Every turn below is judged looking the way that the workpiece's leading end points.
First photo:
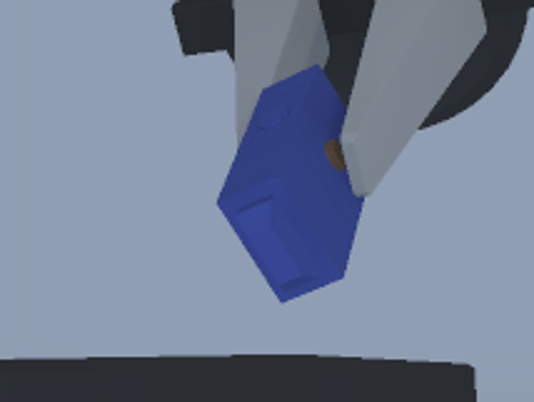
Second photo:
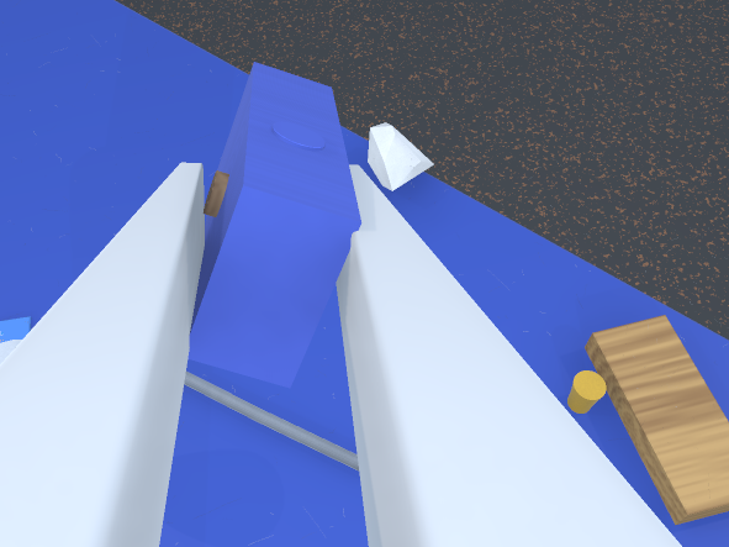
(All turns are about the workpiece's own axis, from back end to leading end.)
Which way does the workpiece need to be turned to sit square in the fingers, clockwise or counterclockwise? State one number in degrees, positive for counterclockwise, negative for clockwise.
18
